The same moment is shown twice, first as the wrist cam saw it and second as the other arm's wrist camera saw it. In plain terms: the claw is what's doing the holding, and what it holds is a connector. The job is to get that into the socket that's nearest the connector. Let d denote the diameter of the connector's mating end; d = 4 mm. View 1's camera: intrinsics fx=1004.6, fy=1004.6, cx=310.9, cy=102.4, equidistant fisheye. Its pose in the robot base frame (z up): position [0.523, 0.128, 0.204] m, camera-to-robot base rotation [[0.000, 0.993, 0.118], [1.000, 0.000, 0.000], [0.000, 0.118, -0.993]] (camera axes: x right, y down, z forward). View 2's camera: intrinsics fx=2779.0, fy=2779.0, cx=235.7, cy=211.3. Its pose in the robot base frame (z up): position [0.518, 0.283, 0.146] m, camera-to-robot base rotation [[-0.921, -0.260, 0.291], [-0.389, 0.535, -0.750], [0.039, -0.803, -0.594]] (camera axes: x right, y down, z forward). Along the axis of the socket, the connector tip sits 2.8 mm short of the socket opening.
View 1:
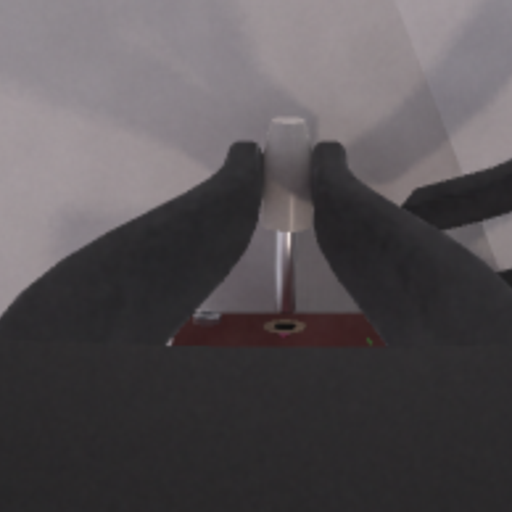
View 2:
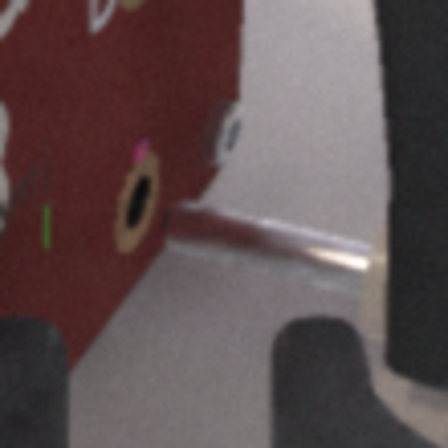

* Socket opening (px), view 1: [284, 326]
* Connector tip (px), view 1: [285, 311]
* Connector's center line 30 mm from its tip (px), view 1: [287, 163]
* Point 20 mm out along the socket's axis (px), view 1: [284, 228]
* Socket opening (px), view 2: [137, 202]
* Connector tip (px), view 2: [169, 222]
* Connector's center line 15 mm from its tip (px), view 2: [347, 266]
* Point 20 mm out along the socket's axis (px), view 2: [376, 270]
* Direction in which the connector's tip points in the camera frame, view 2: [-0.91, -0.22, 0.35]
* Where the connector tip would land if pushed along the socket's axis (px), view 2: [137, 213]
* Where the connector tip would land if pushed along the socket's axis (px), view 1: [285, 324]
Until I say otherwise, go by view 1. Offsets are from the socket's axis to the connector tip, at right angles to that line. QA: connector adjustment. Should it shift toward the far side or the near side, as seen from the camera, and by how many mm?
Near side, 1.0 mm
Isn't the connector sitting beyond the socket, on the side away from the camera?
Yes
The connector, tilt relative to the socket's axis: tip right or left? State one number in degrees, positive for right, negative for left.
-1
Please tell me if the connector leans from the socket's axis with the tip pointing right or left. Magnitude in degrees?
Left, 1°
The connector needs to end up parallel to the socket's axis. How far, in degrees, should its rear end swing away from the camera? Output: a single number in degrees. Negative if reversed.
+4
